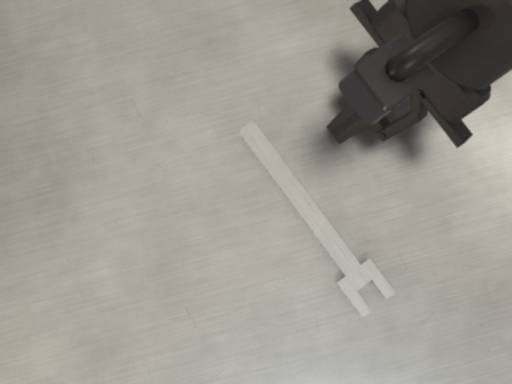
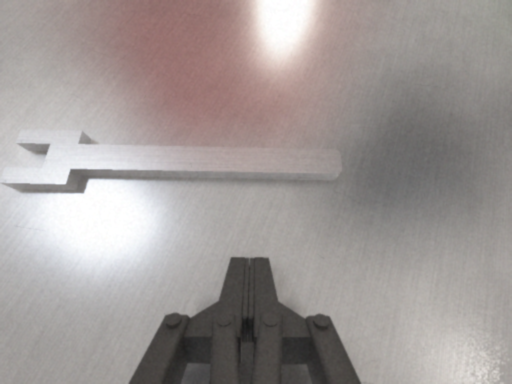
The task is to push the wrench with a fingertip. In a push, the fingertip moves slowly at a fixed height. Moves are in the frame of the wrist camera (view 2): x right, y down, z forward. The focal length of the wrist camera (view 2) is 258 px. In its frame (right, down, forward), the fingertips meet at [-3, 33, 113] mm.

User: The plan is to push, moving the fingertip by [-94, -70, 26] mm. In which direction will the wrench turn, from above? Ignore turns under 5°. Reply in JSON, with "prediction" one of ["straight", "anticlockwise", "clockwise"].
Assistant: {"prediction": "clockwise"}

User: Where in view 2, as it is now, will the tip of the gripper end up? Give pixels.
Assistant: [75, 123]

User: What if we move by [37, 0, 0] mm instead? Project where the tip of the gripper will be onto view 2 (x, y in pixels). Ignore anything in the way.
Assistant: [333, 268]
